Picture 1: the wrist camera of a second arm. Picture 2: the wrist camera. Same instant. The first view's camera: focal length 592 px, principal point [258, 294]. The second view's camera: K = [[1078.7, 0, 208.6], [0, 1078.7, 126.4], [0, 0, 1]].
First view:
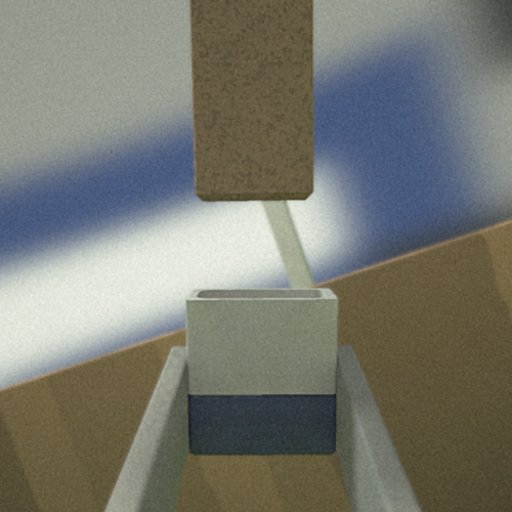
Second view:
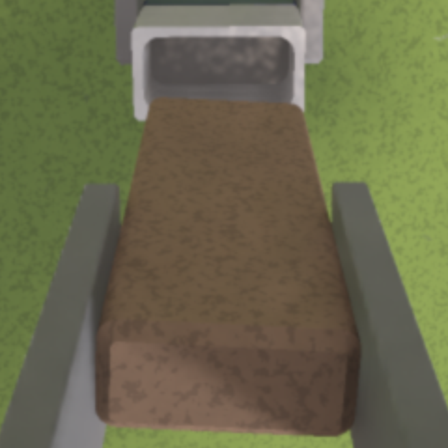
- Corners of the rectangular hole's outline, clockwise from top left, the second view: [141, 37], [294, 36], [293, 110], [143, 111]
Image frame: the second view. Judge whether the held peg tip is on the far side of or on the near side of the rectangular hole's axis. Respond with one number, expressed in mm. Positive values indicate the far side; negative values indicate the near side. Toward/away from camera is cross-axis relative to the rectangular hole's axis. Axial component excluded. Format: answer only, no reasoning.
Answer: +3.4
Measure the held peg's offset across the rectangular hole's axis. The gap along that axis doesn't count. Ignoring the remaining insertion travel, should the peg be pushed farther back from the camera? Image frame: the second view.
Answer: No.
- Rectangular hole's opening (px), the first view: [261, 293]
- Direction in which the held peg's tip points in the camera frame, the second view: [0.01, -0.30, 0.95]
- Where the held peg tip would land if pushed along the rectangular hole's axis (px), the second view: [225, 98]
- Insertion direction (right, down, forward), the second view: [0.02, -0.30, 0.95]
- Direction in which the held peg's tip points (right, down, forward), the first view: [0.01, 0.99, 0.14]
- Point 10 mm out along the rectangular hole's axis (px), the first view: [261, 231]
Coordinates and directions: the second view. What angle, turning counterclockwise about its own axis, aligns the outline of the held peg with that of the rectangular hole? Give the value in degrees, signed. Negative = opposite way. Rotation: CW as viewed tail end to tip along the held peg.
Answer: +3.2
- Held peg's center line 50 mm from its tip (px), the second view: [226, 323]
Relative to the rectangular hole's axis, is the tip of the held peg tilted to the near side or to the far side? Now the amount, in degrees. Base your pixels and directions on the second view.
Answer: 0.0°
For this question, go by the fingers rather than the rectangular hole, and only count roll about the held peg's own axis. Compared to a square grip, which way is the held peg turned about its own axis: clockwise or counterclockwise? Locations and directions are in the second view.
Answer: Clockwise
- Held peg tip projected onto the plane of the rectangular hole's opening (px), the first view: [255, 290]
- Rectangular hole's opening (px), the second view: [218, 74]
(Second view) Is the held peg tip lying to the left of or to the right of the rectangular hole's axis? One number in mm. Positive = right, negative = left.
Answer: +1.1
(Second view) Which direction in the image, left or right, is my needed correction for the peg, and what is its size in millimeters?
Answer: Left, 1.1 mm
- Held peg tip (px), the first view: [255, 201]
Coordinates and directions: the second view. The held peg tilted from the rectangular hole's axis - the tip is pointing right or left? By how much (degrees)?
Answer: Left, 0.5°
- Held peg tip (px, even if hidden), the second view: [225, 131]
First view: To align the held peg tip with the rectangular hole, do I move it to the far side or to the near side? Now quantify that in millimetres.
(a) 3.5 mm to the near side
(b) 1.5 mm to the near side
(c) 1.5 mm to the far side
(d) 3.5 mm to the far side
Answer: a
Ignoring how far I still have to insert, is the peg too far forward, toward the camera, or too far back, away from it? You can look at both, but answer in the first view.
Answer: It's too far back.
